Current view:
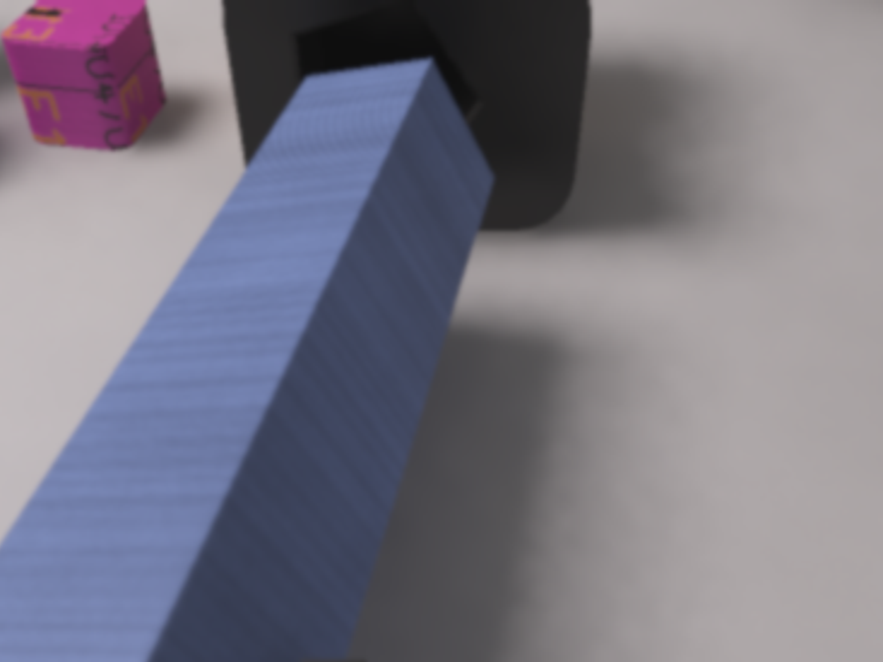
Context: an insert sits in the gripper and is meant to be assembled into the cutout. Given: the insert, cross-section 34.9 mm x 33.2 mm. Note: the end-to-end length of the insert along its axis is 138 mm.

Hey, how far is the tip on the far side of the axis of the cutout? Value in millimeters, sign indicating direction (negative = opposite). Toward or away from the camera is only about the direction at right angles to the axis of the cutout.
-3

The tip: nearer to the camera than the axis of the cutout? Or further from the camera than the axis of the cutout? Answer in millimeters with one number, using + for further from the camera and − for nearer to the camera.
-3

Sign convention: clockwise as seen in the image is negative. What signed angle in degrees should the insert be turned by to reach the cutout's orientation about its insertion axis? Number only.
5

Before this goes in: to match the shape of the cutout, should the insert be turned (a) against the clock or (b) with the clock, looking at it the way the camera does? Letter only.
a

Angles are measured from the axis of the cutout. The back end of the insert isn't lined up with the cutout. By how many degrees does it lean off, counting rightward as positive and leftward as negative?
-10°

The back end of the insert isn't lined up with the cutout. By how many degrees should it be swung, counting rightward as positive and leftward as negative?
+10°

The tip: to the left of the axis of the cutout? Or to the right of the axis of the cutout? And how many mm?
3 mm right

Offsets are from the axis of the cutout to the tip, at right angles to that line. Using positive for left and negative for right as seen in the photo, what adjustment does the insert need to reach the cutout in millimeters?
+3 mm
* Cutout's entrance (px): [380, 101]
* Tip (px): [390, 157]
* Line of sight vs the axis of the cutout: 24 degrees
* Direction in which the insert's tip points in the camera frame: [0.17, -0.75, 0.64]
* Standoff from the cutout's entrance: 28 mm
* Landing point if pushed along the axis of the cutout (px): [396, 85]
